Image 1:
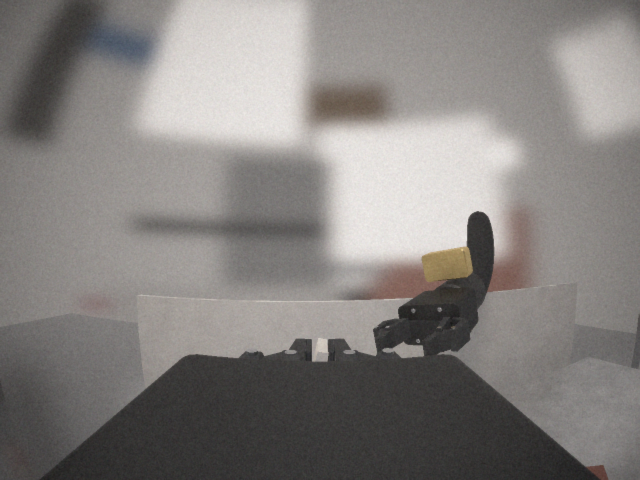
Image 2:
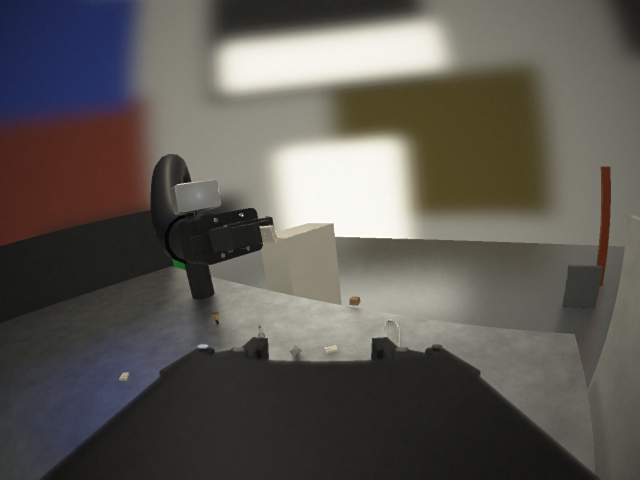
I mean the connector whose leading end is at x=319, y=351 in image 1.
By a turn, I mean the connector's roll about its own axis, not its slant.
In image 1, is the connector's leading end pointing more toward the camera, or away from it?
away
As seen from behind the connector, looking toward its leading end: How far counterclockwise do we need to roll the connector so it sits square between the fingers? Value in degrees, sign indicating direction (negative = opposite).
+12
